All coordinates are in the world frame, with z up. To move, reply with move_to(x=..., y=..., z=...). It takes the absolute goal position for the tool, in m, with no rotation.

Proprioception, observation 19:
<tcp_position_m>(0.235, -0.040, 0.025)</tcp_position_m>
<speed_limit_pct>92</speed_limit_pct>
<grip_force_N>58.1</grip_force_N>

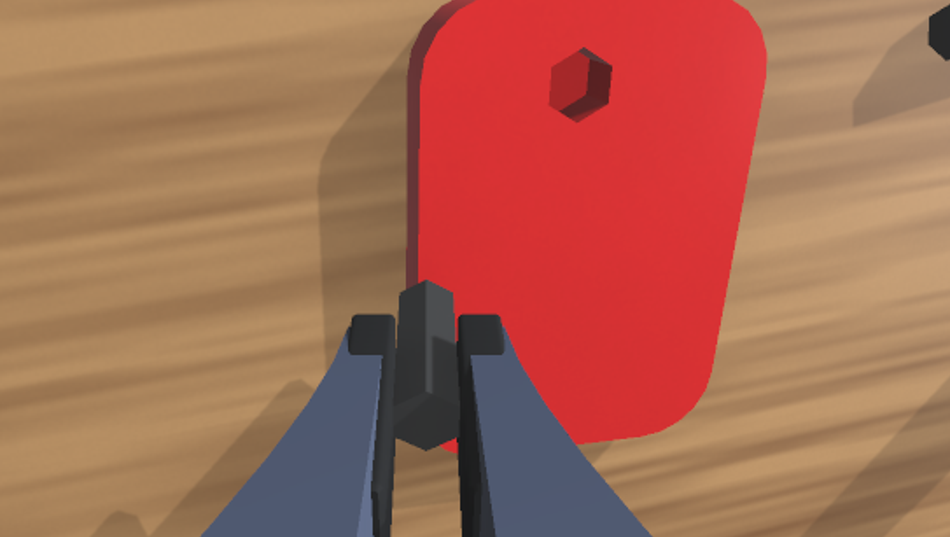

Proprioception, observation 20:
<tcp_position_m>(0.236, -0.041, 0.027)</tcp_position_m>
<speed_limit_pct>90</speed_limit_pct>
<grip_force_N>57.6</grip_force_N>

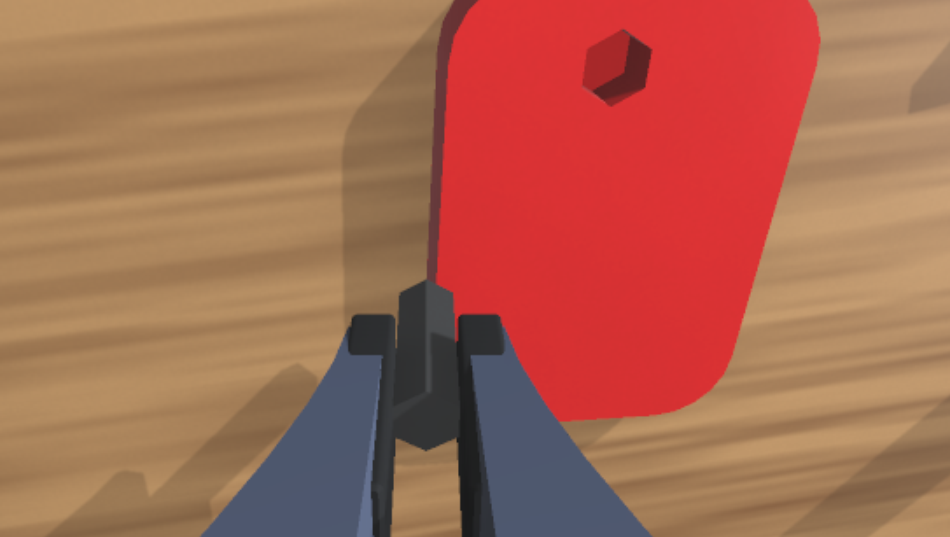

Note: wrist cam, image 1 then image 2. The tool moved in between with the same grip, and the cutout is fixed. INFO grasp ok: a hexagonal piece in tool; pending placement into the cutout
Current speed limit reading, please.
90%
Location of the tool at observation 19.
(0.235, -0.040, 0.025)
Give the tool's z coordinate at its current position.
0.027
